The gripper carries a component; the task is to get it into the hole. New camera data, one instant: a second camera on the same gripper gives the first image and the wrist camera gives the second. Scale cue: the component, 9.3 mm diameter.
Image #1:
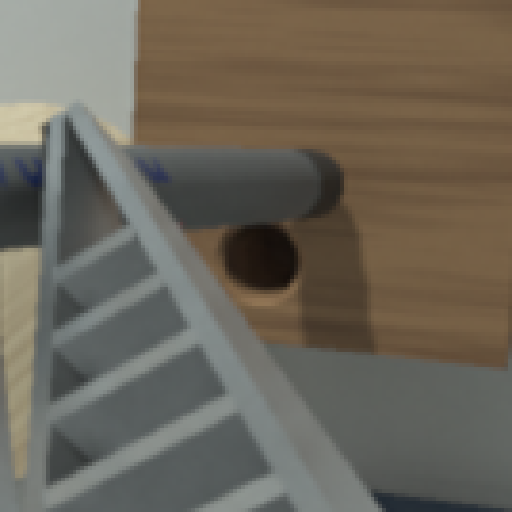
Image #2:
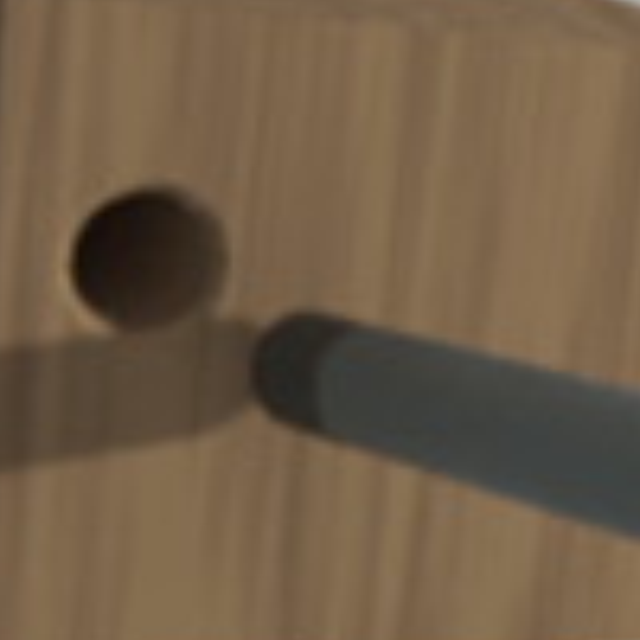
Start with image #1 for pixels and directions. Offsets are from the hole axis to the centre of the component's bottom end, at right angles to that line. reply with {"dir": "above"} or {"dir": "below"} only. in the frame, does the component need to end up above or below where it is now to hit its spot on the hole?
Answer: {"dir": "below"}
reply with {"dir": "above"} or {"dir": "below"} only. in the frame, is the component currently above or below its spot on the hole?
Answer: {"dir": "above"}
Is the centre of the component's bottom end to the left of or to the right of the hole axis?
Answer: Right
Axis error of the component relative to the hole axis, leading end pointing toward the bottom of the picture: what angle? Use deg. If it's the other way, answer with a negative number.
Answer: 5
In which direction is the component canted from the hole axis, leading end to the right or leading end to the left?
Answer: Right
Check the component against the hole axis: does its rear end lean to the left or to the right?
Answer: Left
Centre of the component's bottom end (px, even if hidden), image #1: (313, 183)
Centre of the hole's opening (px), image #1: (259, 261)
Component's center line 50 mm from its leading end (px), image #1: (165, 190)
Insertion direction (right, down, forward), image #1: [0.37, -0.09, 0.92]
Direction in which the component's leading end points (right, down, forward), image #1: [0.51, 0.00, 0.86]
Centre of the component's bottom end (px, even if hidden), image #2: (299, 368)
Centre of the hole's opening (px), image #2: (146, 264)
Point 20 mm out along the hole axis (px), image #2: (242, 337)
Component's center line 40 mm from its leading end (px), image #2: (580, 448)
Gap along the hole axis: 2 mm
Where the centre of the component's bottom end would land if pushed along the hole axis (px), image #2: (288, 360)
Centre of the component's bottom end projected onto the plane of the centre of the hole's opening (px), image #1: (316, 182)
